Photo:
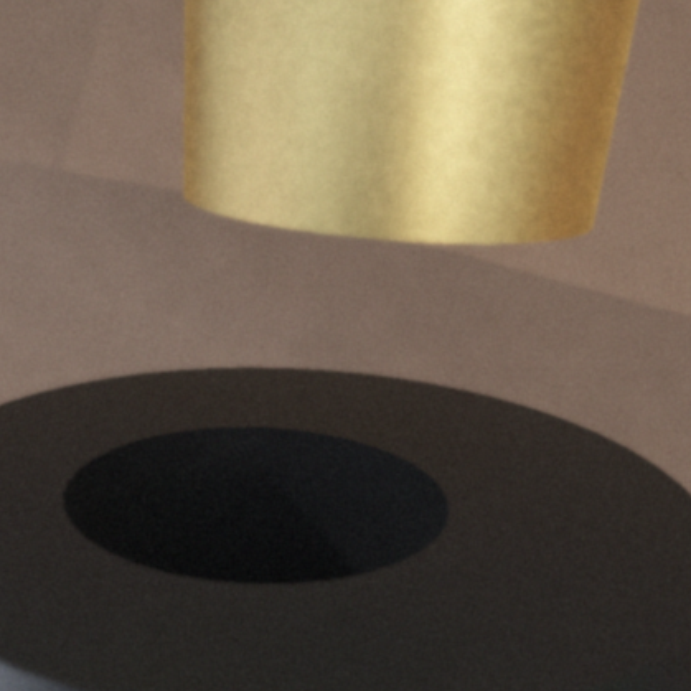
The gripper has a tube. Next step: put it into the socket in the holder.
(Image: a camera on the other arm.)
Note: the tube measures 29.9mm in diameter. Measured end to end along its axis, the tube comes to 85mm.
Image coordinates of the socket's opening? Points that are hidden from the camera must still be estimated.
(258, 490)
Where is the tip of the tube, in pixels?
(385, 205)
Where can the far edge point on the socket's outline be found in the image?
(270, 427)
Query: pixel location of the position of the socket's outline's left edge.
(70, 478)
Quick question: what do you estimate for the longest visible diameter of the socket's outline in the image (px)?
385
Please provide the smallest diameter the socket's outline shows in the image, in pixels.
156
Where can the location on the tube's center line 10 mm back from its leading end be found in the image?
(400, 55)
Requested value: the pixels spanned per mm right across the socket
12.5
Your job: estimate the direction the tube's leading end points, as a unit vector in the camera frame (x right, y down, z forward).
[-0.06, 0.90, 0.44]
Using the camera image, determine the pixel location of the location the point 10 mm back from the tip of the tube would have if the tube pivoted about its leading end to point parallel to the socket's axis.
(397, 55)
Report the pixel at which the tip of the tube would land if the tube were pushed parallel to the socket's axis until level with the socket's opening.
(362, 474)
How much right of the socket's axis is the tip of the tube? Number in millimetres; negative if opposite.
8.4
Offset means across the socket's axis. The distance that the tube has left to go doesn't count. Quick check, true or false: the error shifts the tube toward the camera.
False
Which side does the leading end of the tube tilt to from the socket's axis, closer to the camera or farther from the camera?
Farther
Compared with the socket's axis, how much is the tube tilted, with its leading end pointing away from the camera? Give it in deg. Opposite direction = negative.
2
